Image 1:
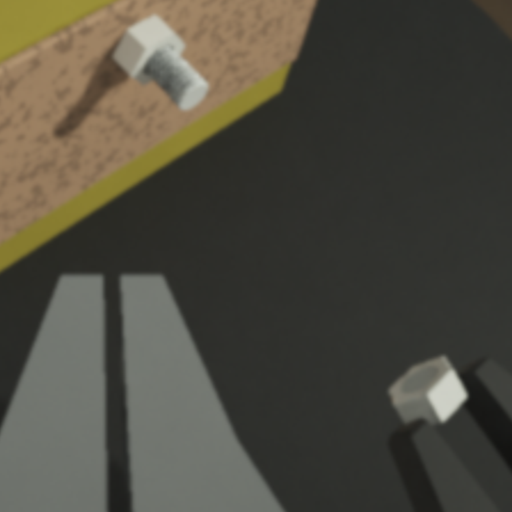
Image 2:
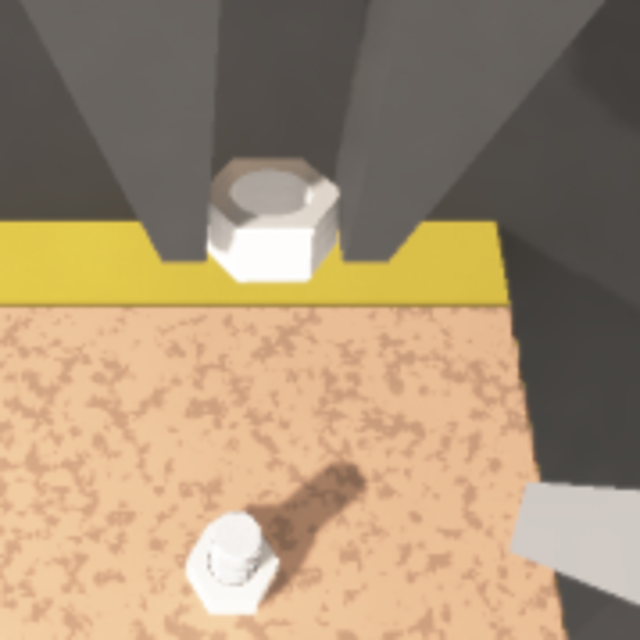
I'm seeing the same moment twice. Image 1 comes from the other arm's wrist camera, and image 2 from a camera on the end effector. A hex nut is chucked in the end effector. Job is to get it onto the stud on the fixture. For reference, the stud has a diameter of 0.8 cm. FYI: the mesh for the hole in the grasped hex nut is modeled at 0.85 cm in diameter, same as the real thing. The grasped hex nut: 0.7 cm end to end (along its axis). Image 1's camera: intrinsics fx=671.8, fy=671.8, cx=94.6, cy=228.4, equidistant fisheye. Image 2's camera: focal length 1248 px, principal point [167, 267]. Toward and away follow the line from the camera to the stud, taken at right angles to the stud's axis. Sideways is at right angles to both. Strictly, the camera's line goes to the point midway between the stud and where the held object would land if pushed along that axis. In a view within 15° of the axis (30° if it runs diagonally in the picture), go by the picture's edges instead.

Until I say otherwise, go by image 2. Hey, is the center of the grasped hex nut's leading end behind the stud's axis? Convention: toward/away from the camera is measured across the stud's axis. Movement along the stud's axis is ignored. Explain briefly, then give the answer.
Image 2: leading end at [268, 244], stud at [236, 534]
Image 1: leading end at [419, 379], stud at [194, 97]
Let g be the gap along the axis, d the offset away from image 2's camera, and s the offset to the right in image 2
s ≈ -0.5 mm
In image 2 it looks 30.8 mm out along the axis: 0.36 g + 0.93 d = 30.8
In image 1 it looks 67.9 mm out along the axis: 0.92 g + 0.32 d - 0.24 s = 67.9
Solving: g = 71.8 mm, d = 5.3 mm
Answer: yes
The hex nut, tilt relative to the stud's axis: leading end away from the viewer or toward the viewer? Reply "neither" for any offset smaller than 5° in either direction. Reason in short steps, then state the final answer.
If it were straight, the hex nut would be seen about 34° from end-on
It's seen about 53° from end-on
Its back end leans 53 - 34 = 19° away from the viewer, so its leading end points toward the viewer
Answer: toward
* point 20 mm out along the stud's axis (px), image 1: [258, 166]
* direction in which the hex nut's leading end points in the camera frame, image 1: [-0.56, -0.83, 0.03]
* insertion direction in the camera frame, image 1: [-0.58, -0.74, 0.35]
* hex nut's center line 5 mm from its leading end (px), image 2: [270, 206]
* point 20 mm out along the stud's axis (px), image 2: [243, 483]
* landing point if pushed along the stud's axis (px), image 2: [237, 500]
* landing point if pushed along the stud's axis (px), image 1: [190, 112]
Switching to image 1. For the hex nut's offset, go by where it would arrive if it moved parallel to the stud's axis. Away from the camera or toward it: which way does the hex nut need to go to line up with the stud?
toward
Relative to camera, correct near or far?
Near
